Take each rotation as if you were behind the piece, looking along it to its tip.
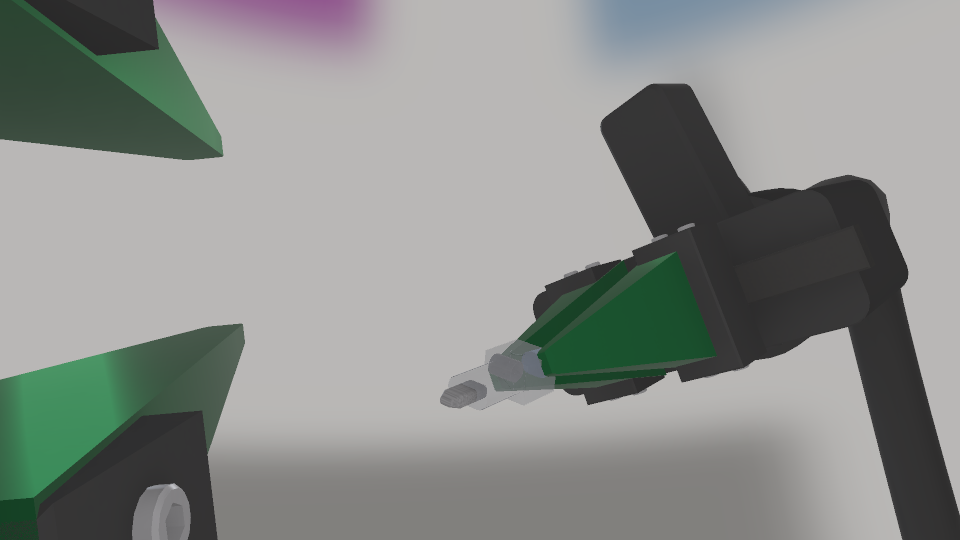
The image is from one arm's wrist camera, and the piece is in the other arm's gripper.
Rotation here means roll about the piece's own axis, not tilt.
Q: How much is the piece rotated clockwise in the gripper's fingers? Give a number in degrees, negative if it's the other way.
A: -31
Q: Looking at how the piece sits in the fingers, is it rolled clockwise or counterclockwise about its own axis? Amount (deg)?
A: Counterclockwise, 31°
